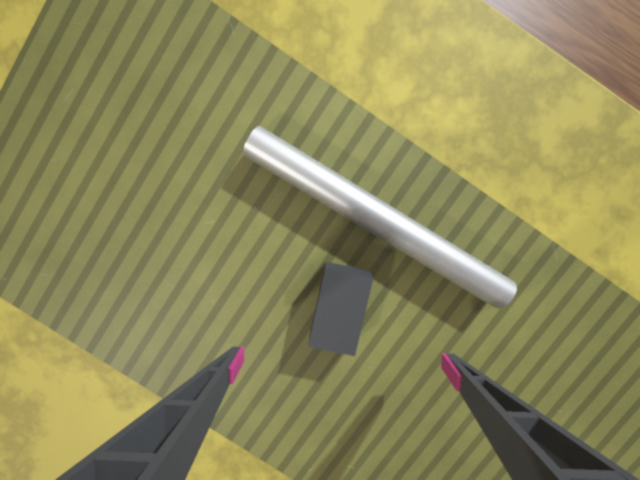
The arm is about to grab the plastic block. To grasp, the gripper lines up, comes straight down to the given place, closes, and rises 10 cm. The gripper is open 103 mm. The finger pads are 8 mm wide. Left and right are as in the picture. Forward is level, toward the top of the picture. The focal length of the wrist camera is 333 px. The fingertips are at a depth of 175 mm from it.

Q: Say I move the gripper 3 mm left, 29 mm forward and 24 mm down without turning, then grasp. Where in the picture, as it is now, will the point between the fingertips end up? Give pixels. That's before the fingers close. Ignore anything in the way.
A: (335, 290)

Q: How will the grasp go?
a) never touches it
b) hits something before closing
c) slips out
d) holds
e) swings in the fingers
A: d

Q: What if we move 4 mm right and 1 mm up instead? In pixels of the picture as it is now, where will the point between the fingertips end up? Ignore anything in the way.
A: (349, 358)

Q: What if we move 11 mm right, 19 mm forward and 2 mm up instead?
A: (363, 324)

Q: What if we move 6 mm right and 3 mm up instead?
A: (354, 360)

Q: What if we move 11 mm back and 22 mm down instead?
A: (340, 357)

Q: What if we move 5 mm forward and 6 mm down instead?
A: (341, 342)

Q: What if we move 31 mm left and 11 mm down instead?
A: (285, 347)

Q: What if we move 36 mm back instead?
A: (341, 420)
